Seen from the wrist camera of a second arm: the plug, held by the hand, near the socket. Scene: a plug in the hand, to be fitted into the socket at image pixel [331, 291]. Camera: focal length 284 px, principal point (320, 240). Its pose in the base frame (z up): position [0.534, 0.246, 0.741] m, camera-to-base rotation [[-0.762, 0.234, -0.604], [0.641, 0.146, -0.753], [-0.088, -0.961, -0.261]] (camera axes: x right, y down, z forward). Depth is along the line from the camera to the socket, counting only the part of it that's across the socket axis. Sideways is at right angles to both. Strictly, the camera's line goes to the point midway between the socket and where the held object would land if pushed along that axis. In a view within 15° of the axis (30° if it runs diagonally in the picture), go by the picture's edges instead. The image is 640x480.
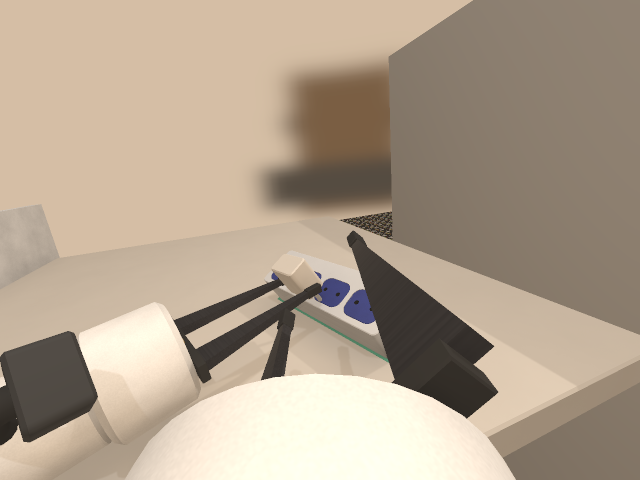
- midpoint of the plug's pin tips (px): (315, 297)
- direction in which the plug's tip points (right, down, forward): [0.51, 0.71, 0.48]
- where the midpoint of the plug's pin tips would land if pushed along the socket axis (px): (315, 298)
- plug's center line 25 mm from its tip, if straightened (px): (303, 282)
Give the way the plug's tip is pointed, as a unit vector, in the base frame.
[-0.51, 0.06, -0.86]
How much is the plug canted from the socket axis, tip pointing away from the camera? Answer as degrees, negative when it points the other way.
-3.5
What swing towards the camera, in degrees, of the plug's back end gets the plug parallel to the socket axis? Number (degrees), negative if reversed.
3.5
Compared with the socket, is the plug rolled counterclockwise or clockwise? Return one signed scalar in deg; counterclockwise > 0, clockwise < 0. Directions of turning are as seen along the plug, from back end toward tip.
0.6
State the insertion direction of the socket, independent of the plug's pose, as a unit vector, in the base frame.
[-0.51, 0.00, -0.86]
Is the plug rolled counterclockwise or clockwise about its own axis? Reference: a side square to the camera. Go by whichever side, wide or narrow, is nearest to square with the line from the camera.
counterclockwise
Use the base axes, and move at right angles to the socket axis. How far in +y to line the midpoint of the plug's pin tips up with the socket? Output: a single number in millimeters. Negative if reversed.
12.0
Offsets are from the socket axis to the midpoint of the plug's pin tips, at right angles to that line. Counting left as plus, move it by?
-17.3 mm
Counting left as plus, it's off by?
17.3 mm
